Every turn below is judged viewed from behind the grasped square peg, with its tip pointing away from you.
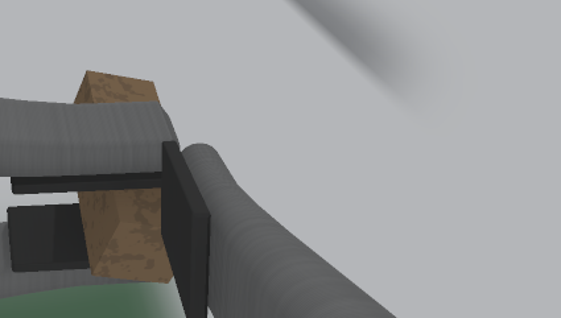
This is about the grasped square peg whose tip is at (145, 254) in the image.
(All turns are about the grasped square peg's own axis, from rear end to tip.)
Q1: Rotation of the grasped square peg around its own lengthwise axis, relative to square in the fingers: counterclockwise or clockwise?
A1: Counterclockwise
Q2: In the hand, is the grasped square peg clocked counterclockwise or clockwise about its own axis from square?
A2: Counterclockwise
